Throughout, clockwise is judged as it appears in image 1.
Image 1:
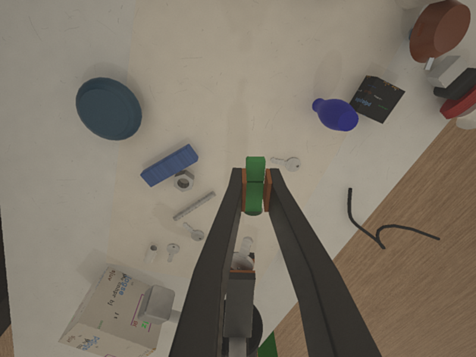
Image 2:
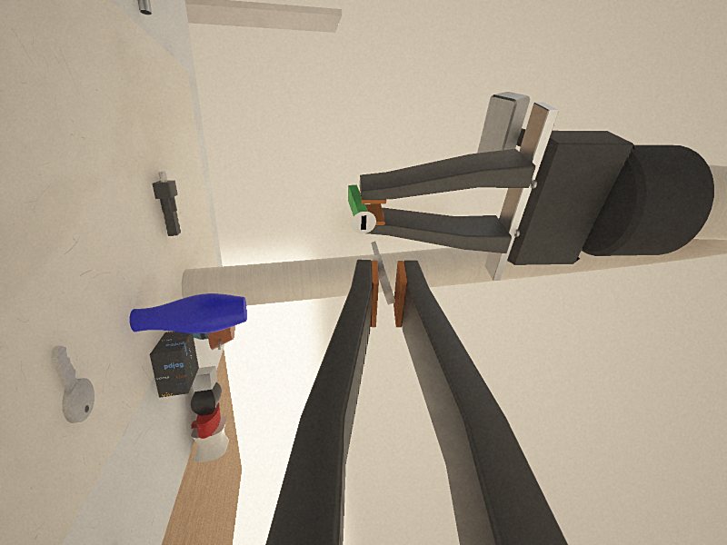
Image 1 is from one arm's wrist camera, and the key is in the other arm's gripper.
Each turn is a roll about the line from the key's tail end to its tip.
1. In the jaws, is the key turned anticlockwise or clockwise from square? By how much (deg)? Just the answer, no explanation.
Clockwise, 19°
